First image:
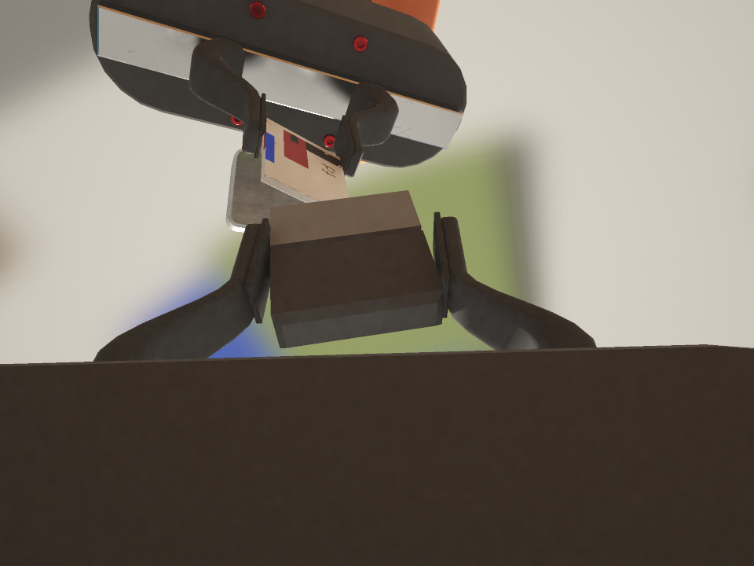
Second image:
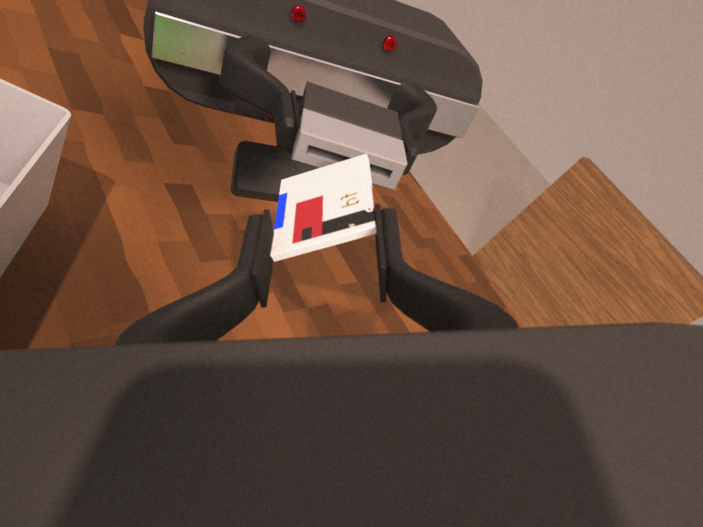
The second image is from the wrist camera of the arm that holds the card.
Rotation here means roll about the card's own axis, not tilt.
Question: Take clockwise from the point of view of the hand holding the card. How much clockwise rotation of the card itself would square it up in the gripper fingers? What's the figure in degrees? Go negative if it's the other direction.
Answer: 15.1
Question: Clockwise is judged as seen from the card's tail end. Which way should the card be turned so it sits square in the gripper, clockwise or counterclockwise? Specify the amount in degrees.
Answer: 15.1° clockwise
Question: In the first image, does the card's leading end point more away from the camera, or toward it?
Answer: Toward
